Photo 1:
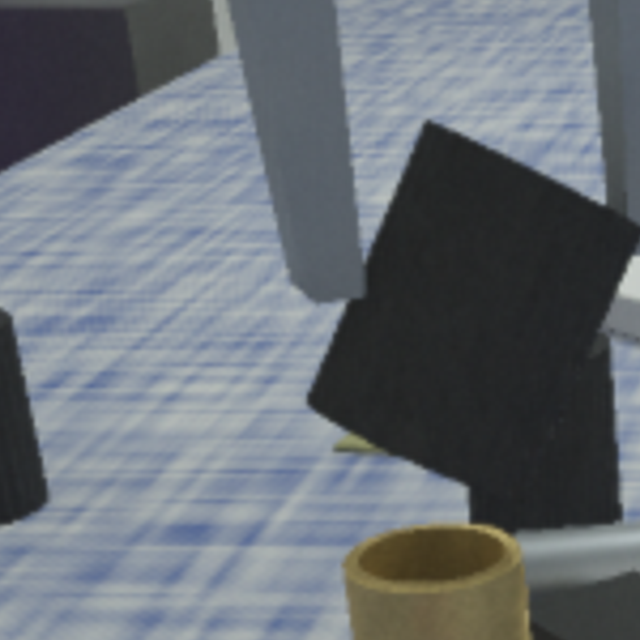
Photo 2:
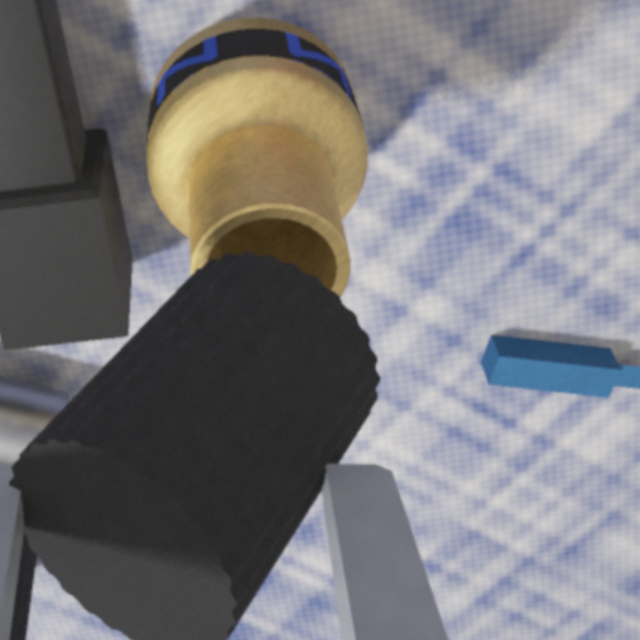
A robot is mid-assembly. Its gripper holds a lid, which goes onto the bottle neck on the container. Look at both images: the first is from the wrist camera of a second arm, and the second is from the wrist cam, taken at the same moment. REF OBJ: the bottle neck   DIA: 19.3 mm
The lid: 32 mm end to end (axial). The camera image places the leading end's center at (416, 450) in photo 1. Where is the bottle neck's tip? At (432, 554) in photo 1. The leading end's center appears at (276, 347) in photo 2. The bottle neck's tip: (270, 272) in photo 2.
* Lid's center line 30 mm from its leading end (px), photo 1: (530, 190)
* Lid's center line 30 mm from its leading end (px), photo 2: (127, 537)
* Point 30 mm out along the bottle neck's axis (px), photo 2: (294, 462)
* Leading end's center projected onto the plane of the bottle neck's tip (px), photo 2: (268, 285)
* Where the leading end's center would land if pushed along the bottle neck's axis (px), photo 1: (427, 548)
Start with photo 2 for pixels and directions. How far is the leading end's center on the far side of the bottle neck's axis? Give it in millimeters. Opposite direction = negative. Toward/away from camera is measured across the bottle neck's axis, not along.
+1.9
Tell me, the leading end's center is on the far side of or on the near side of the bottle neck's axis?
Far side
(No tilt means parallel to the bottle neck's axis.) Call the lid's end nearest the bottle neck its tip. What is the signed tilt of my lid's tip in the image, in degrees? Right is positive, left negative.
31°
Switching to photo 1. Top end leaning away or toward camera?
away
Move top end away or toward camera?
toward
